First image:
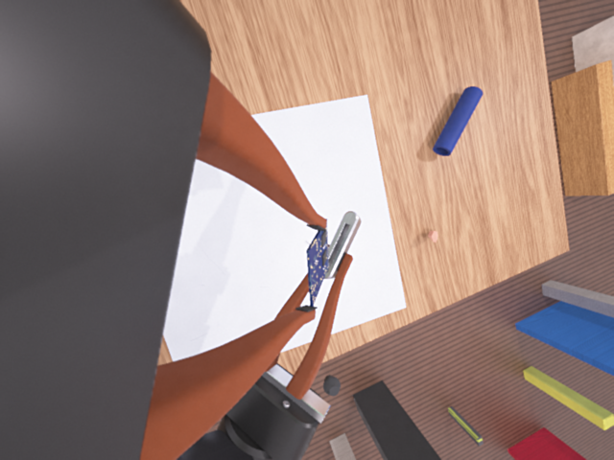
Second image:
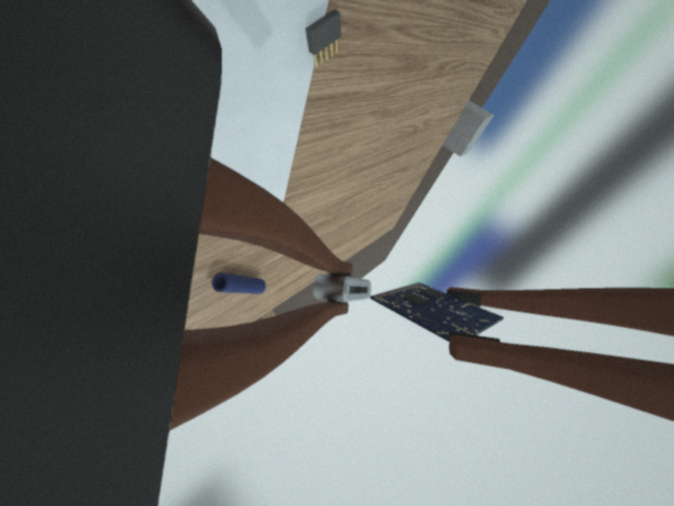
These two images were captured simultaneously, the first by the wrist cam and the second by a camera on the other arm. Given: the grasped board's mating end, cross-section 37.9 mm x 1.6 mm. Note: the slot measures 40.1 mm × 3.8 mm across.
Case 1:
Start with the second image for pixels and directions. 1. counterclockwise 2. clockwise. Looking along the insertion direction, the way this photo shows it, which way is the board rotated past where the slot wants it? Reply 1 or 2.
1

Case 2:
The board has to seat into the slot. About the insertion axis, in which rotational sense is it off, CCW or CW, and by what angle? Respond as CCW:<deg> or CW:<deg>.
CCW:19

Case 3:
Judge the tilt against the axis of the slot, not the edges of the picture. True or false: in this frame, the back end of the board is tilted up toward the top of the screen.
False

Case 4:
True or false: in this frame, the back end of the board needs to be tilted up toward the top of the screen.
True

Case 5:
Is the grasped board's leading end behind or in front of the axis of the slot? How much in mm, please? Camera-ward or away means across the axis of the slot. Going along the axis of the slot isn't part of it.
Behind, 0.5 mm

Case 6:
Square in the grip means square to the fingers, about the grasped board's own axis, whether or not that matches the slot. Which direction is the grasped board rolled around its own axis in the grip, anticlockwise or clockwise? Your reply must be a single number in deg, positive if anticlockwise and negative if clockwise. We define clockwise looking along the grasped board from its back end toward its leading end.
2

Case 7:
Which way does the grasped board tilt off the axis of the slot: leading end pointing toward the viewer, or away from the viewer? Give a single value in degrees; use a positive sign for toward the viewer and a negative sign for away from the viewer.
-29

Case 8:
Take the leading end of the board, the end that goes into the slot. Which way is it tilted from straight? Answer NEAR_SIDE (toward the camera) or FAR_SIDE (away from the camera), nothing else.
FAR_SIDE
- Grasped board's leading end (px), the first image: (327, 243)
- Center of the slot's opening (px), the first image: (336, 247)
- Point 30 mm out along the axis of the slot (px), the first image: (324, 243)
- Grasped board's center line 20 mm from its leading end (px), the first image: (320, 257)
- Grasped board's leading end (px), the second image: (395, 289)
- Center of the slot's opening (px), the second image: (359, 289)
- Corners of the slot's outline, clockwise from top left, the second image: (349, 285), (368, 286), (367, 293), (349, 293)
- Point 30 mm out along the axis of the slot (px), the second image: (417, 296)
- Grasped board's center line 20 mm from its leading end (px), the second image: (428, 304)
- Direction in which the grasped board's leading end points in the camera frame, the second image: [-0.61, -0.26, 0.75]
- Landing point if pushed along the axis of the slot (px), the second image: (360, 285)
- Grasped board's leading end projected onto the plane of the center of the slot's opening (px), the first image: (334, 245)
